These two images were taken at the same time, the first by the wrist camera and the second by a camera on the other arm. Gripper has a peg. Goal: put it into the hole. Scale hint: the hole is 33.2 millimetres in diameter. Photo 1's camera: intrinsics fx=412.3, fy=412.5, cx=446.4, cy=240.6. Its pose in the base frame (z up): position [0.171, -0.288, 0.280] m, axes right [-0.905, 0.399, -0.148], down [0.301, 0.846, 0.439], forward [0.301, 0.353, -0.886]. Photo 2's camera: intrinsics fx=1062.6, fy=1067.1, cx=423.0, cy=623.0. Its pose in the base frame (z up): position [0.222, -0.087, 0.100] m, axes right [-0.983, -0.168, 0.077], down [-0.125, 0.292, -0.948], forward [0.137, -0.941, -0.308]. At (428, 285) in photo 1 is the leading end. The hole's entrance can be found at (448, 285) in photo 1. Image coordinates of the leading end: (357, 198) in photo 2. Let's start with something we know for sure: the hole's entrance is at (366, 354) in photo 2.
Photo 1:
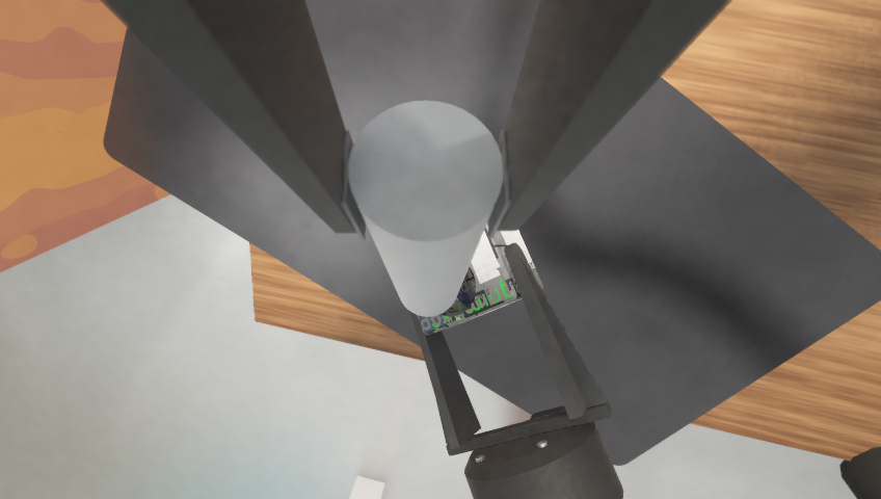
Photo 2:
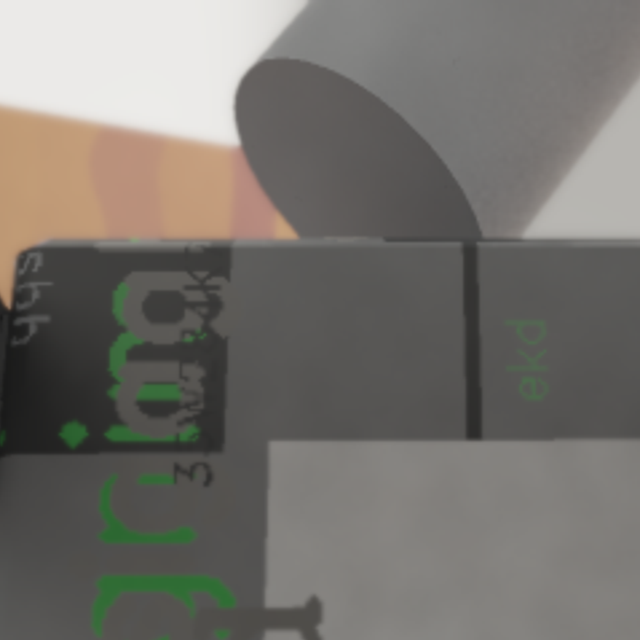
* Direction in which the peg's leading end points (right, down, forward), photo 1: [-0.04, 0.28, 0.96]
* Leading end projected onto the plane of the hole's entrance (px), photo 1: (445, 283)

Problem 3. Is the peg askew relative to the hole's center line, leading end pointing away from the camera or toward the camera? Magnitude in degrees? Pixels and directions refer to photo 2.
1° toward

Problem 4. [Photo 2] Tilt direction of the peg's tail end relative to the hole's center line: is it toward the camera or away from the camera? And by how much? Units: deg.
1° away
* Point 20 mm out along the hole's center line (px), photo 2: (367, 170)
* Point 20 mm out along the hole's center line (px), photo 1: (429, 289)
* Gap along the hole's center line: 18.2 mm
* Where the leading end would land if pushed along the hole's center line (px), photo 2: (356, 363)
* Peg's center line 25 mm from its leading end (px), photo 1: (428, 275)
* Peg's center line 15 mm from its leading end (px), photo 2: (439, 98)

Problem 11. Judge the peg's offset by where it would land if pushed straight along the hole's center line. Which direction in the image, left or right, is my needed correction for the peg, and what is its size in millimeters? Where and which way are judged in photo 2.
Right, 0.9 mm

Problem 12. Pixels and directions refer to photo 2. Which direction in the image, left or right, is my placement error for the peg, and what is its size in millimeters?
Left, 0.9 mm

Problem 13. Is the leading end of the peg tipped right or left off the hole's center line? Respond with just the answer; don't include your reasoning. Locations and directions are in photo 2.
Left

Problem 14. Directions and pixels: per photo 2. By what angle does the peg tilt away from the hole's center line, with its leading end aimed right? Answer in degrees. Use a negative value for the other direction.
-34

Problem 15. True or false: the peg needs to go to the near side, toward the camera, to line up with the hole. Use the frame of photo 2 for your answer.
True

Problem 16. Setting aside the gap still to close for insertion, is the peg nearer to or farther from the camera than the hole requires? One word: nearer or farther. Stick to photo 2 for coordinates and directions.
farther
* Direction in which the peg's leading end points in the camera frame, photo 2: [-0.55, 0.79, -0.25]

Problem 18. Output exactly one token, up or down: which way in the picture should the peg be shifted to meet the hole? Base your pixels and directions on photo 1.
down
